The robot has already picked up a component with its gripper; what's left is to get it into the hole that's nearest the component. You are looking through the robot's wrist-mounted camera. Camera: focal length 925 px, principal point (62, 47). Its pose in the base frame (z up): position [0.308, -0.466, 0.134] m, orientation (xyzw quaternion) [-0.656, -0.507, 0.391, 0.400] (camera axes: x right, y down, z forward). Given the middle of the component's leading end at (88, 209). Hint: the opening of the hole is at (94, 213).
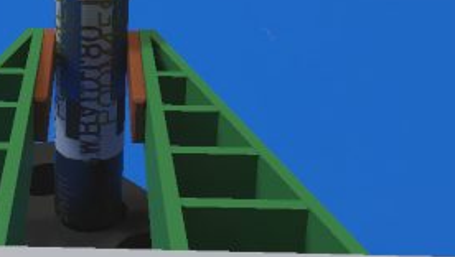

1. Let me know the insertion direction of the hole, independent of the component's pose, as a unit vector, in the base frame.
[0.00, 0.00, -1.00]
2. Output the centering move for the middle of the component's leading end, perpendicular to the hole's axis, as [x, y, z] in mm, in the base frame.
[0.3, 1.1, 0.0]
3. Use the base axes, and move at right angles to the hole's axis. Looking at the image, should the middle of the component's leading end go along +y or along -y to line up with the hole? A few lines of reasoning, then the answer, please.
Move right ≈ 1.2 mm, along [0.15, 0.99, 0.00]
Move to the far side ≈ -0.1 mm, along [-0.99, 0.15, 0.00]
y: 1.2 × 0.99 + -0.1 × 0.15 = 1.2 mm
Answer: +y
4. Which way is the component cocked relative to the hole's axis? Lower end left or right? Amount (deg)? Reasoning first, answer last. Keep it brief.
Lower end at (88, 209)
30 mm back along its center line: (90, 81)
If it were straight, that would be at (73, 81)
The difference has a component of 16.9 px right
At about 4.99 px/mm, that's 16.9 / 4.99 = 3.4 mm
Its rear end leans asin(3.4 / 30) = 7° that way, so its lower end points left
Answer: left, 7°
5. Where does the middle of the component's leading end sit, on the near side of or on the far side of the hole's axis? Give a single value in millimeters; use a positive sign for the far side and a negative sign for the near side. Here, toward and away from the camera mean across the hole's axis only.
+0.1
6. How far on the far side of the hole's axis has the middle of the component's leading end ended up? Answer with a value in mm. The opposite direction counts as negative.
+0.1
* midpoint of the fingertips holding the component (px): (91, 48)
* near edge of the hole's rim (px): (96, 232)
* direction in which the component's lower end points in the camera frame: [0.00, 0.93, 0.38]
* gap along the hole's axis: 0.9 mm
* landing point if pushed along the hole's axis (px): (88, 213)
